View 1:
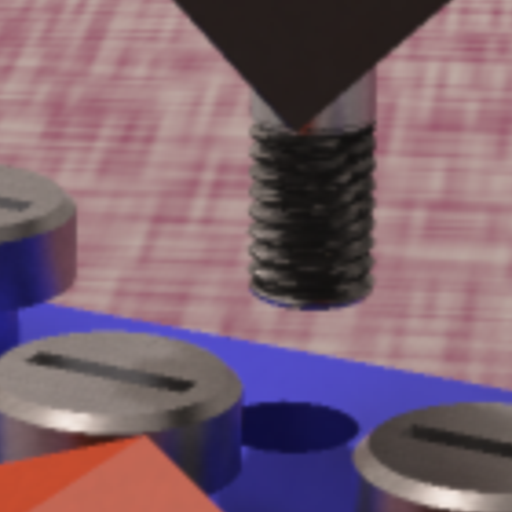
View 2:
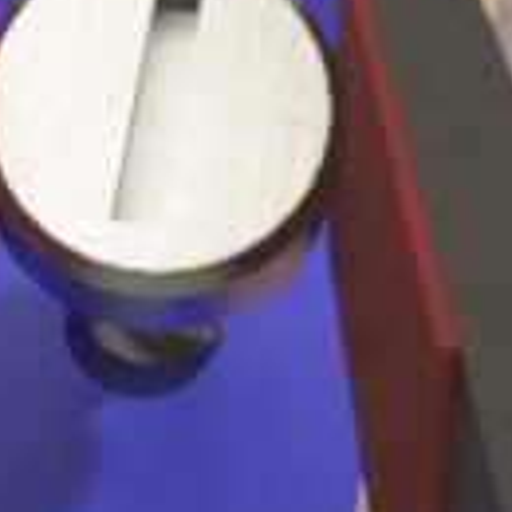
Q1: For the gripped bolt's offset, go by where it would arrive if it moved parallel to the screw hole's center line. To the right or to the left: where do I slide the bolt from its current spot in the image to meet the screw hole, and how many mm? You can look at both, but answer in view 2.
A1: To the left, 1 mm

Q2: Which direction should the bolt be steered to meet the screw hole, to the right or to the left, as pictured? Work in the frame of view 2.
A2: It should be steered to the left.

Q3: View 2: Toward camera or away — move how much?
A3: 1 mm away from the camera.
